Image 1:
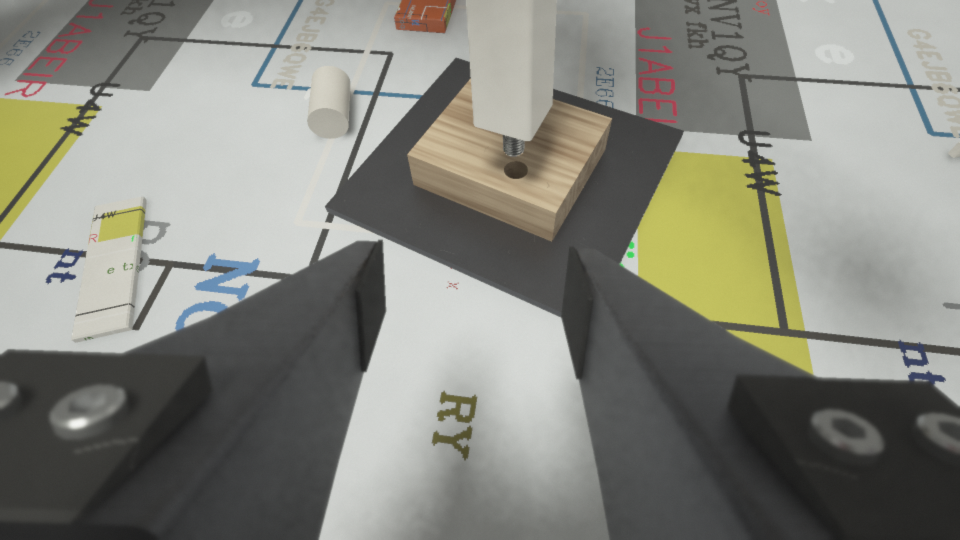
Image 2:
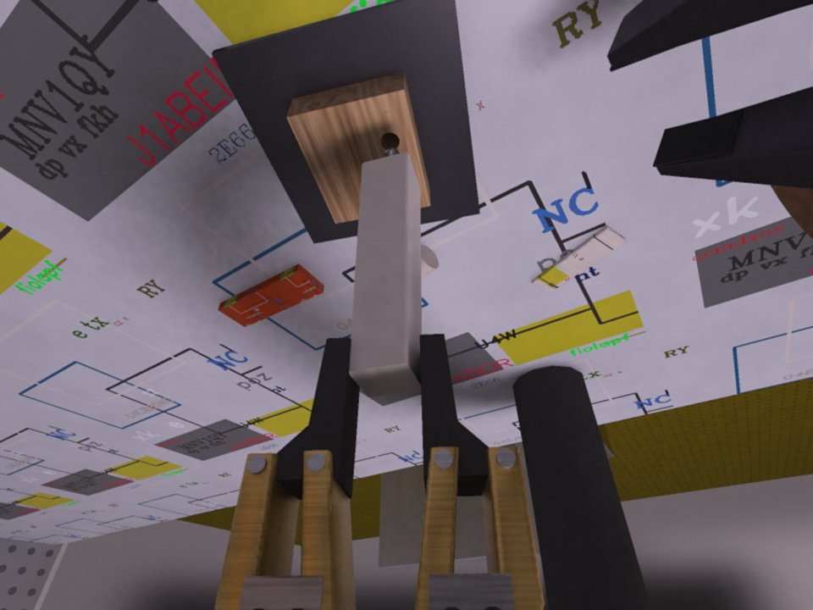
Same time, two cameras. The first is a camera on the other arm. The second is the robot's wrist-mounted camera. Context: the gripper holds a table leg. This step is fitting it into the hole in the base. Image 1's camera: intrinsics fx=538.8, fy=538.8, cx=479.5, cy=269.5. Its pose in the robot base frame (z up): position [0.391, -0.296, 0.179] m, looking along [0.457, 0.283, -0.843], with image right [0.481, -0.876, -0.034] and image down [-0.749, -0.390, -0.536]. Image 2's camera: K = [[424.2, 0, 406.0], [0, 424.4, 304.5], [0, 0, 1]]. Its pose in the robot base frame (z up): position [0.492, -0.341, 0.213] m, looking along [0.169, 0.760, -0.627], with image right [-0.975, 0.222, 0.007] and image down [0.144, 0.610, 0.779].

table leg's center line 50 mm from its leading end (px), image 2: [390, 229]
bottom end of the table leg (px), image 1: [513, 149]
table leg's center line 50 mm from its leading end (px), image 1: [512, 23]
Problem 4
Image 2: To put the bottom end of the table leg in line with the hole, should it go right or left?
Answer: left
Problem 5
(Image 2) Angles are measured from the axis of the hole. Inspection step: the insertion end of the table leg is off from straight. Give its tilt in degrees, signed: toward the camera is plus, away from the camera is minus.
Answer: 2°
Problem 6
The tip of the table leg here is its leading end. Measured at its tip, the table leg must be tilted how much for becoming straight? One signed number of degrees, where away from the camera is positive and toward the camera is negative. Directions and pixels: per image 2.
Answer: +2°
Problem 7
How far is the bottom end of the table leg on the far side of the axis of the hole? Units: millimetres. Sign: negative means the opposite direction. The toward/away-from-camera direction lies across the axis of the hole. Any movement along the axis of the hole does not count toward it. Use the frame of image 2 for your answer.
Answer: +0.2
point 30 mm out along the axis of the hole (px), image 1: [517, 109]
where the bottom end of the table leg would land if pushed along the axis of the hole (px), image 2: [392, 142]
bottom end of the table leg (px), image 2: [392, 155]
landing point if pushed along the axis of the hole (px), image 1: [513, 171]
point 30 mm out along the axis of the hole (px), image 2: [388, 178]
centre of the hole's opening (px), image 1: [515, 170]
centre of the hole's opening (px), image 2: [390, 141]
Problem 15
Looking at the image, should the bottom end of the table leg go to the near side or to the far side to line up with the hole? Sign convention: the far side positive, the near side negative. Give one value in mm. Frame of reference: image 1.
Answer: +0.8
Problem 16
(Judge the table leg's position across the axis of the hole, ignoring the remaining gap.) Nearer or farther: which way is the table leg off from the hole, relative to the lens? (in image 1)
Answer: Nearer
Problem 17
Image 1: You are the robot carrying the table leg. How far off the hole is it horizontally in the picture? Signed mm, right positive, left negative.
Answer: -1.0 mm
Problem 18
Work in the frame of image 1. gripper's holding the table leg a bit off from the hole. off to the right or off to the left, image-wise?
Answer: to the left
